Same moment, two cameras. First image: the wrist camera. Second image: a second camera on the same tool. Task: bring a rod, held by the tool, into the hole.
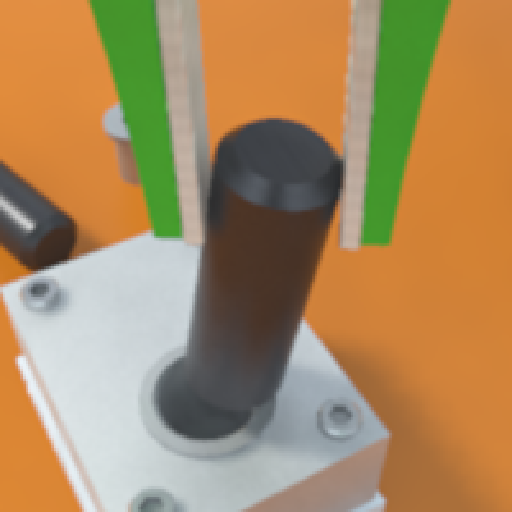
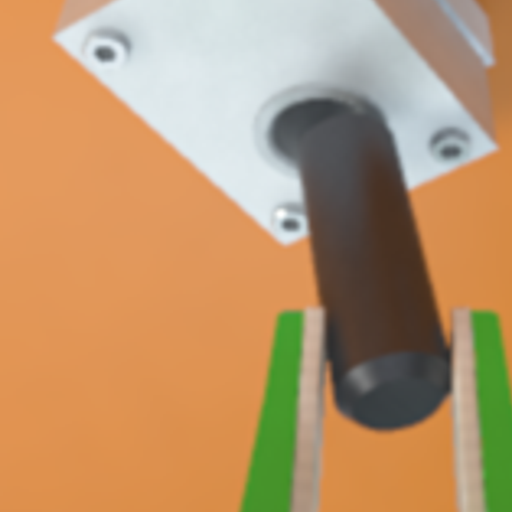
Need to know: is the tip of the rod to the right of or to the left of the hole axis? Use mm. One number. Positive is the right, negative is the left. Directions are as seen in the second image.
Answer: 4
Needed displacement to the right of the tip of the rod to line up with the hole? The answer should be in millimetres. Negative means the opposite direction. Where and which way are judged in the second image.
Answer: -4
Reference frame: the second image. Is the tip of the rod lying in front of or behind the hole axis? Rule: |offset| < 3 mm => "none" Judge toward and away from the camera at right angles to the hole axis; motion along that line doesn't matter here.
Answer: none
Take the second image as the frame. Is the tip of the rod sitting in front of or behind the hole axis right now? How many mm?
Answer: 2 mm in front
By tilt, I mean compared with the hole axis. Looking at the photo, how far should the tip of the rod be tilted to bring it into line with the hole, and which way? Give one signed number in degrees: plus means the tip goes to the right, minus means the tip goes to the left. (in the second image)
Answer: 9°
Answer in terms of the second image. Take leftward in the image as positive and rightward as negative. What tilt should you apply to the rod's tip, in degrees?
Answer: -9°
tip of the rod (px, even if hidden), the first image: (232, 374)
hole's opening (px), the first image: (207, 394)
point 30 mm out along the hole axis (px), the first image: (197, 259)
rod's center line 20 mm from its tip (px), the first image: (252, 289)
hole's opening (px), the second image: (320, 137)
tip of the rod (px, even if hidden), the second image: (344, 141)
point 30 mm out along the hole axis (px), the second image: (315, 301)
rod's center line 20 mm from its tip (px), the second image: (365, 245)
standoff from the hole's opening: 3 mm
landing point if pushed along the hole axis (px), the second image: (344, 127)
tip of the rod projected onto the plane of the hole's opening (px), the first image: (233, 385)
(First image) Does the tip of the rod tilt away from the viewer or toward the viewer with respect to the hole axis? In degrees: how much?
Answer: 1° away
